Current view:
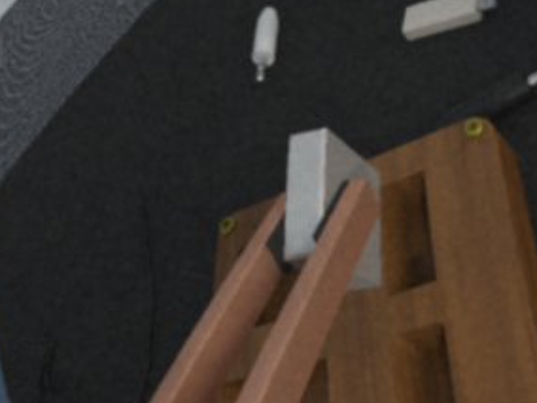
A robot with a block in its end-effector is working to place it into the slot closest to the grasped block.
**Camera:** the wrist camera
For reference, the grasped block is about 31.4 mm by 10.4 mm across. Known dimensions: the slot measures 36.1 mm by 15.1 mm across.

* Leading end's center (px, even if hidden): (363, 231)
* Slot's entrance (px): (406, 231)
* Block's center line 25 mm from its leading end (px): (312, 197)
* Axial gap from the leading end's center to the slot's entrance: 12.1 mm
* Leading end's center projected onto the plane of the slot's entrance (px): (388, 250)
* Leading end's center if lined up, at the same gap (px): (381, 211)
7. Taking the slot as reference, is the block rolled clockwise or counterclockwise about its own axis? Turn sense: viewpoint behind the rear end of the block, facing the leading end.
Clockwise
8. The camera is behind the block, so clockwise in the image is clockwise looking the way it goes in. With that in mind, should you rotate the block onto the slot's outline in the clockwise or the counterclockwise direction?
Rotate it in the counterclockwise direction.
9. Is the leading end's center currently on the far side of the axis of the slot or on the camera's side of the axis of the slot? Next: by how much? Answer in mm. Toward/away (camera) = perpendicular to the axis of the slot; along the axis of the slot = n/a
Far side, 0.7 mm
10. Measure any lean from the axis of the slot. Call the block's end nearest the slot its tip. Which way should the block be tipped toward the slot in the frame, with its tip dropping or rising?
dropping
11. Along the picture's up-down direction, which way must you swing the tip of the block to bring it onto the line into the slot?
Downward
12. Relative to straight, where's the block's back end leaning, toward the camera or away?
It's leaning toward the camera.
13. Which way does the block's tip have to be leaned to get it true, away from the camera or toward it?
Toward
